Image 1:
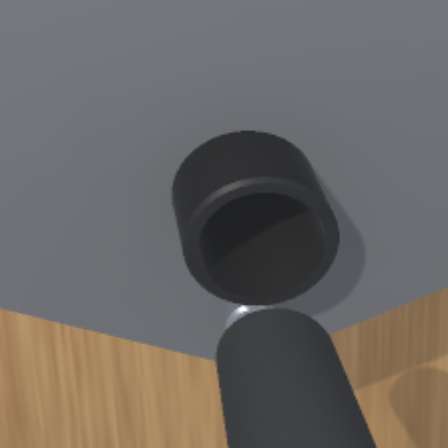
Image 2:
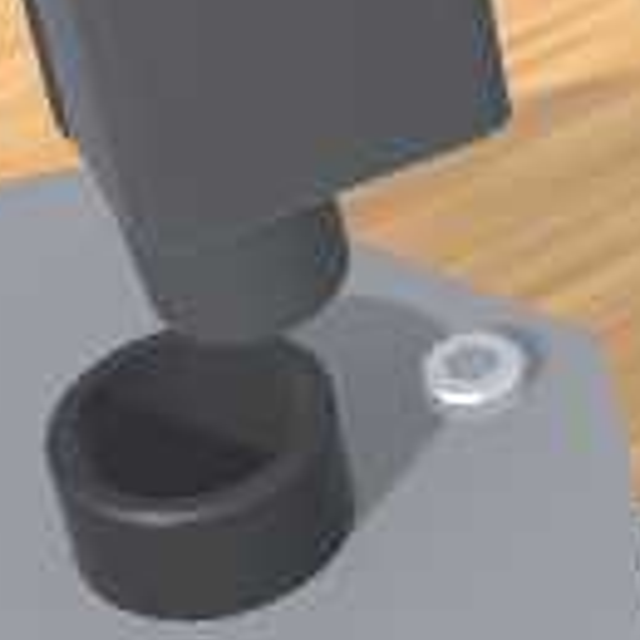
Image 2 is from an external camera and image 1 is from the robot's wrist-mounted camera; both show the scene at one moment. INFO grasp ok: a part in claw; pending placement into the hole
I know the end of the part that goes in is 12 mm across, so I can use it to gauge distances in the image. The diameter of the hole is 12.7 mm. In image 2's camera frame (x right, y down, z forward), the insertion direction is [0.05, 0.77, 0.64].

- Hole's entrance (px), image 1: (261, 246)
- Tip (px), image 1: (275, 358)
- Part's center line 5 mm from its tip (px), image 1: (288, 405)
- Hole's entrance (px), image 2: (189, 416)
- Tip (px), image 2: (249, 270)
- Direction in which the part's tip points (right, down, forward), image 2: [0.08, 0.72, 0.69]
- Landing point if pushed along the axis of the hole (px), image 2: (276, 387)
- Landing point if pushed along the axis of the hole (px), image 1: (253, 285)
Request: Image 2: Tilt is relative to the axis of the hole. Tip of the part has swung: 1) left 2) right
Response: 2
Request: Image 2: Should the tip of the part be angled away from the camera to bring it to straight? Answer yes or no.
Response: no
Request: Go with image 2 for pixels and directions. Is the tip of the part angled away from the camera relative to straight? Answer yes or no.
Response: yes
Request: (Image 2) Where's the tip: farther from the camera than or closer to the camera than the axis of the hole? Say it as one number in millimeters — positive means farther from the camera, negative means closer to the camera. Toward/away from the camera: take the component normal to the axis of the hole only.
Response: 1
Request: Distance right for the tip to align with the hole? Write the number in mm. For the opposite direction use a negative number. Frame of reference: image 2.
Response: -5
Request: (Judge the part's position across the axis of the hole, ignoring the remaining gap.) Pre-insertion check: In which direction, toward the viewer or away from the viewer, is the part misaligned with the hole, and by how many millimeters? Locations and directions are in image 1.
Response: Away from the viewer, 4 mm
